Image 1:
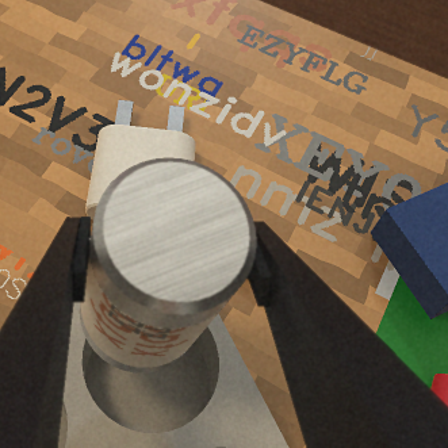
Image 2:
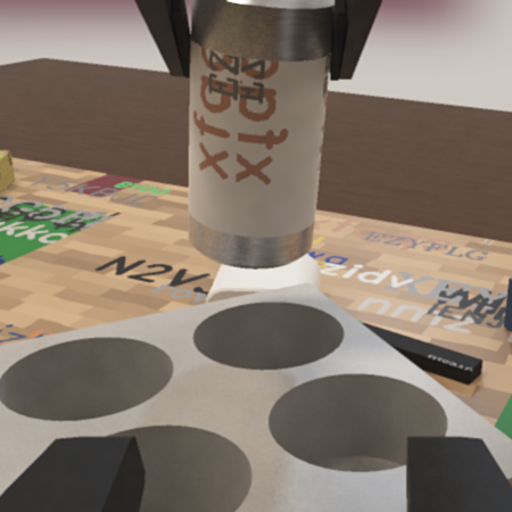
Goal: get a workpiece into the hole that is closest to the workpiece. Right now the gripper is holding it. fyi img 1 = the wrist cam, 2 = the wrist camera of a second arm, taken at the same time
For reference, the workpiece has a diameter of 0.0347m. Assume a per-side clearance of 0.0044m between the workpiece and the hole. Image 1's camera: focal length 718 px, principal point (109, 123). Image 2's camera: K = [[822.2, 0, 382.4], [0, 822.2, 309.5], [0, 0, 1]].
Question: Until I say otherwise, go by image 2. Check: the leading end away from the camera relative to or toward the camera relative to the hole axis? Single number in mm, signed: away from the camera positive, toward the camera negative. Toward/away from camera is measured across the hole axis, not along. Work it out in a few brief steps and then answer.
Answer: Image 2: leading end at (250, 244), hole at (269, 333)
Image 1: leading end at (138, 312), hole at (150, 359)
Let g be the gap along the axis, d the offset away from image 2's camera, and s the offset to the right in image 2
s ≈ -4.5 mm
In image 2 it looks 25.4 mm out along the axis: 0.89 g + 0.45 d = 25.4
In image 1 it looks 12.4 mm out along the axis: 0.27 g + 0.95 d + 0.17 s = 12.4
Solving: g = 25.1 mm, d = 6.7 mm
Final answer: +6.7

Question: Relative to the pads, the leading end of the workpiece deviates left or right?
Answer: Left

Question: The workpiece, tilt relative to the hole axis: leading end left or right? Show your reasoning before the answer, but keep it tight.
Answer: Leading end at (250, 244)
50 mm back along its center line: (260, 66)
If it were straight, that would be at (243, 62)
The difference has a component of 16.7 px right
At about 3.95 px/mm, that's 16.7 / 3.95 = 4.2 mm
Its top leans asin(4.2 / 50) = 5° that way, so its leading end points left
Final answer: Left
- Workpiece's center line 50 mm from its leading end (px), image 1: (162, 258)
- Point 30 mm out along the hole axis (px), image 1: (155, 329)
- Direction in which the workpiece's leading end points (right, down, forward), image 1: [-0.08, 0.48, 0.87]
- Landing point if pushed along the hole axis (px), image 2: (253, 323)
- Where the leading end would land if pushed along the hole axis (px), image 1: (136, 338)
